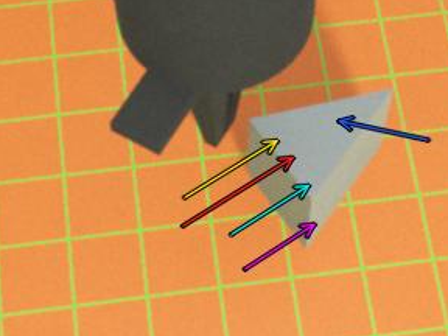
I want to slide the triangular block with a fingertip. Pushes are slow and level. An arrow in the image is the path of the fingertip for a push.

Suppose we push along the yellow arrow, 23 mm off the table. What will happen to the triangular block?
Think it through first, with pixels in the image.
The push goes from (184, 197) to (276, 140).
In the image, it goes mostly right.
The center of mass is at (314, 163).
The push's line passes above the center of mass.
Pushing right, above the center of mass, turns it clockwise.
Answer: It slides, and turns clockwise by about 35° (seen from above).
